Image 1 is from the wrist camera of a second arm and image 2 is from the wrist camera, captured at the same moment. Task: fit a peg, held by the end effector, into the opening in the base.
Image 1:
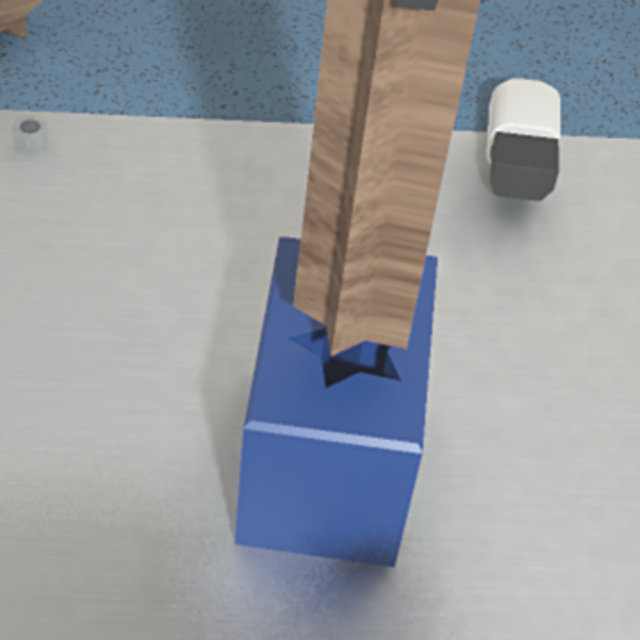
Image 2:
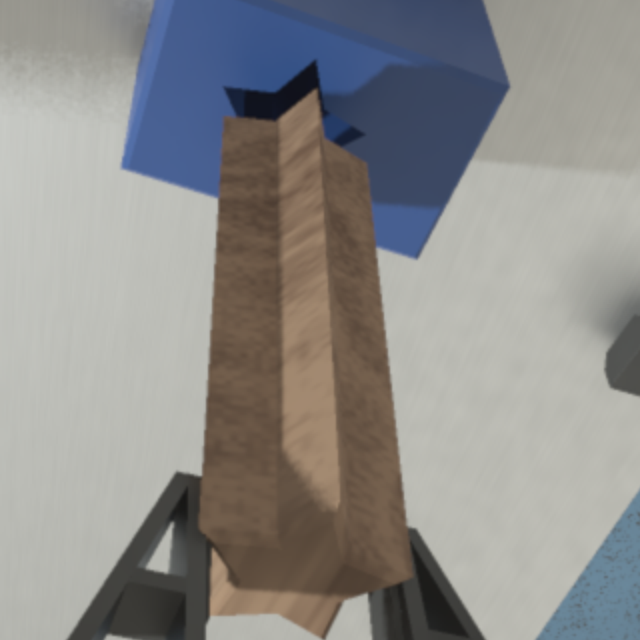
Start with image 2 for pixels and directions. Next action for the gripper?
It's lined up and straight, so guide it straight in.

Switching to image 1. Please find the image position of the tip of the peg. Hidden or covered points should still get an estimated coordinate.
[356, 318]

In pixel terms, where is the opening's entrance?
[351, 346]

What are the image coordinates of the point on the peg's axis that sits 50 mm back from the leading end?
[386, 139]

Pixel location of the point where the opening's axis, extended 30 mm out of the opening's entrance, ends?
[367, 249]

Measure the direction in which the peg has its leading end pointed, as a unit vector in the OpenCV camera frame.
[-0.04, 0.60, 0.80]

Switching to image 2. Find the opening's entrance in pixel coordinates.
[287, 133]

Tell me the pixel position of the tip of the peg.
[287, 158]

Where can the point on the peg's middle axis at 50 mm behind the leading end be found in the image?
[290, 325]

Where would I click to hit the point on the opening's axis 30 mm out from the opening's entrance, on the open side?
[289, 220]

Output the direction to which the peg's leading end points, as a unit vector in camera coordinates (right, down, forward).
[0.01, -0.76, 0.65]

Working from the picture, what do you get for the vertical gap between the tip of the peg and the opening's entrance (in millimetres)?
9.2 mm

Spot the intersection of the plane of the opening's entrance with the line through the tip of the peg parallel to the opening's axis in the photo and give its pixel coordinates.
[287, 133]

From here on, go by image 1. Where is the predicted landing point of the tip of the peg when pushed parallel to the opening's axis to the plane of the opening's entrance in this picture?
[351, 346]

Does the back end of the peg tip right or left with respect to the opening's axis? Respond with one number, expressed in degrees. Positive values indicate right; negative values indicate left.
0

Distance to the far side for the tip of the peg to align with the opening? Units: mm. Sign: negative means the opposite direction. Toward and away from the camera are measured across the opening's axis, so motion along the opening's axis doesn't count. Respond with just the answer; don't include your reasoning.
0.0
